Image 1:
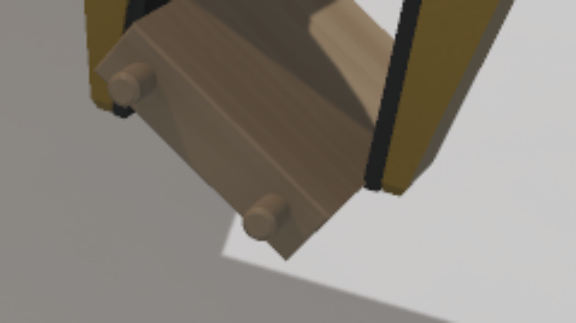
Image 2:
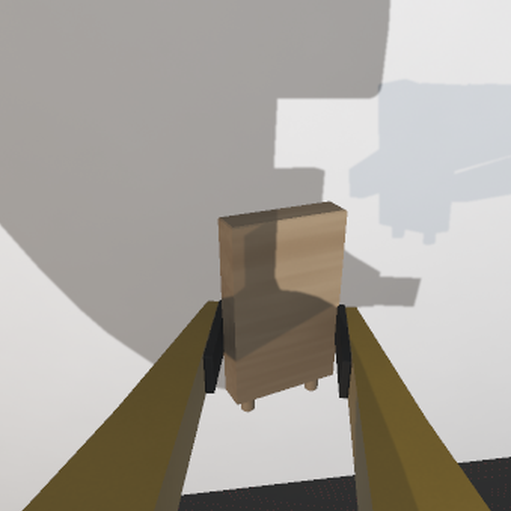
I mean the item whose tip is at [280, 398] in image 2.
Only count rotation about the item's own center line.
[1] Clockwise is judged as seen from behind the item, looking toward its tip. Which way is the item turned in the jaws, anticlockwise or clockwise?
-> Anticlockwise
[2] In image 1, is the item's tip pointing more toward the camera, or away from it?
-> Toward
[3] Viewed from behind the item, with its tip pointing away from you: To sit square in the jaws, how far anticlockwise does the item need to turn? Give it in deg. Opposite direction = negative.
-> -31
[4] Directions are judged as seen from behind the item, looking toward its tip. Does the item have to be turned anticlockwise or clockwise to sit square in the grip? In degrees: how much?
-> Clockwise, 31°
